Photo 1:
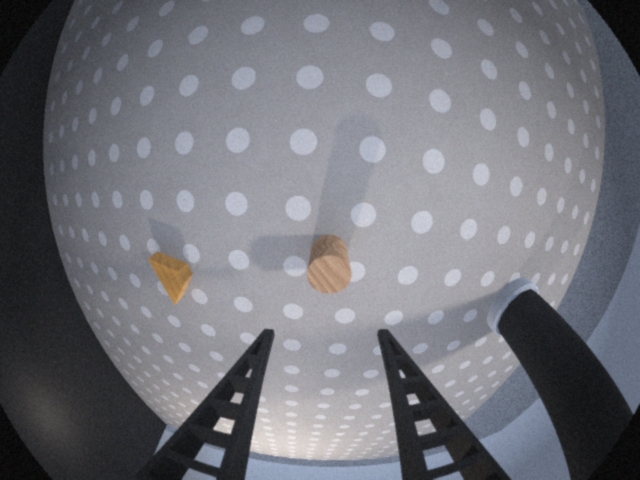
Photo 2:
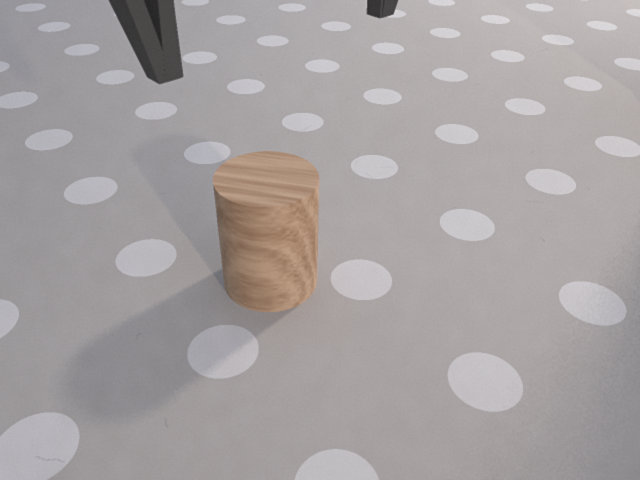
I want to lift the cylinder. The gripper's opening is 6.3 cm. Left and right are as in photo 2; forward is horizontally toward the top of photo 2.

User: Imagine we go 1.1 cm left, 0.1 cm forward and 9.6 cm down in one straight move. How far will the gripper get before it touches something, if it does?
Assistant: About 9.0 cm
